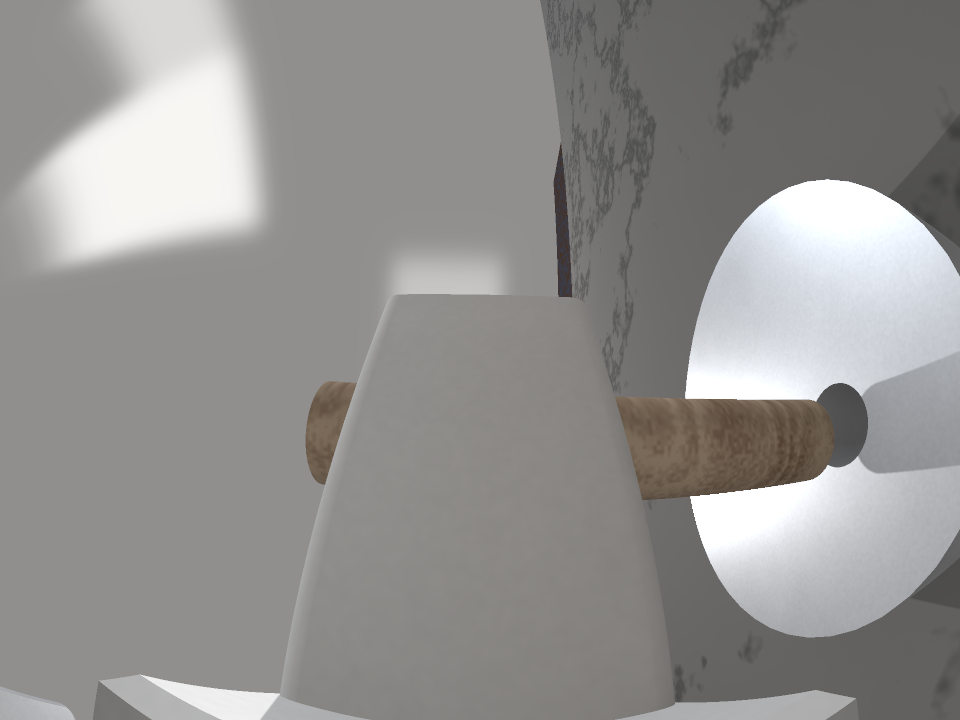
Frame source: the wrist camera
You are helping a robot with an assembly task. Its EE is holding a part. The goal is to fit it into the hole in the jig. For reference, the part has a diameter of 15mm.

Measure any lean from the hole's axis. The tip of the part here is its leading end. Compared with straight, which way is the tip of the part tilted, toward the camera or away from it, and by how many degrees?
Away from the camera, 2°
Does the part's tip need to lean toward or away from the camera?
It needs to lean toward the camera.
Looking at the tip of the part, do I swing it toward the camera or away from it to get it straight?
Toward
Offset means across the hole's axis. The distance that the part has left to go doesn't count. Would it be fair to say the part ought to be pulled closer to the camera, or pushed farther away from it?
pulled
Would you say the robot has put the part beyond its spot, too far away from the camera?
Yes
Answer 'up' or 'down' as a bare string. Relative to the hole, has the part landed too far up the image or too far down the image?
down
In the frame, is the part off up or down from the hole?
down
